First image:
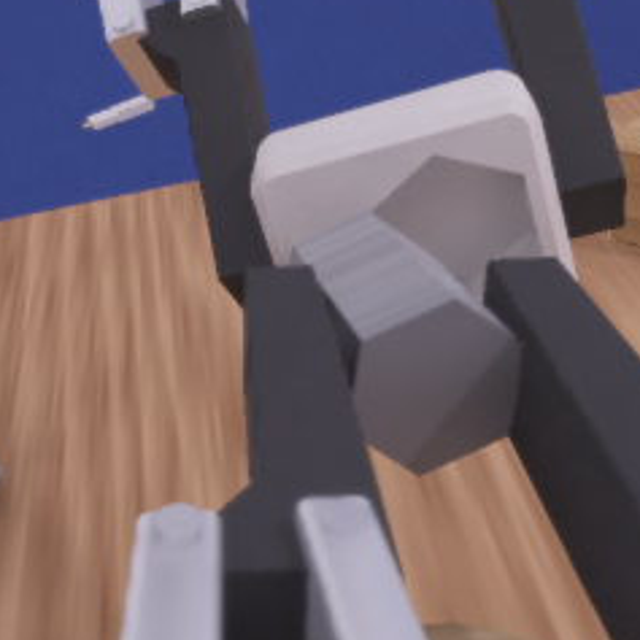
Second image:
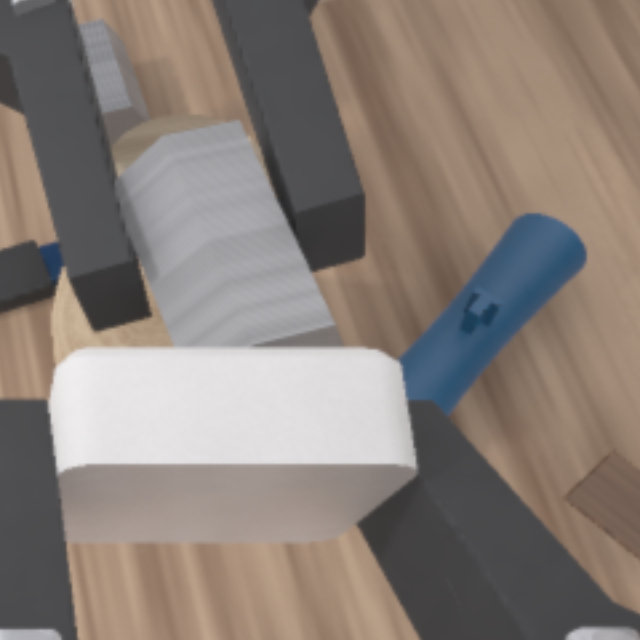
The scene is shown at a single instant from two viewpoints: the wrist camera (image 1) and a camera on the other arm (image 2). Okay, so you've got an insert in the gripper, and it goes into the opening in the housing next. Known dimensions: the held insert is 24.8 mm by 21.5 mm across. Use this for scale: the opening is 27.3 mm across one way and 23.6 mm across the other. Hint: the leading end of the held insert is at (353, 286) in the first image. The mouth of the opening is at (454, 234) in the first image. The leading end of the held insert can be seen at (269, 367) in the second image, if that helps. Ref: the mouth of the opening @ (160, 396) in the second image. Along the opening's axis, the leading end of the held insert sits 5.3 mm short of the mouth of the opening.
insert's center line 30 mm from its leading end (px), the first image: (422, 371)
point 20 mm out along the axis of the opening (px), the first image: (468, 293)
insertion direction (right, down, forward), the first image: [0.16, -0.42, 0.89]
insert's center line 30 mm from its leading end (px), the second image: (194, 197)
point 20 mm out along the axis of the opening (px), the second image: (152, 270)
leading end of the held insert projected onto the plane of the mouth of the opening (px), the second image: (273, 402)
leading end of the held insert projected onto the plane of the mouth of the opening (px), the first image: (353, 271)
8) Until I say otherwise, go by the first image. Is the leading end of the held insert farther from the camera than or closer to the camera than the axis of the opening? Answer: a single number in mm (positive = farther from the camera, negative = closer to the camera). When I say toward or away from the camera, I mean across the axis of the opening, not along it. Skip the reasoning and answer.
4.4
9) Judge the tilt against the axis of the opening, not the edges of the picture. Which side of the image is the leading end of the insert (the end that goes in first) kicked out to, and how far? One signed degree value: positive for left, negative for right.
17°
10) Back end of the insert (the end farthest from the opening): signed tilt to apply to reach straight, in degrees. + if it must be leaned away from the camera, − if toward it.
2°
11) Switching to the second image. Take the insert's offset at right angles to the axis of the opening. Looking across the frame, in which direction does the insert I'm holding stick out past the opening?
To the right.
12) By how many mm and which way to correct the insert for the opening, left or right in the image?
15.5 mm left
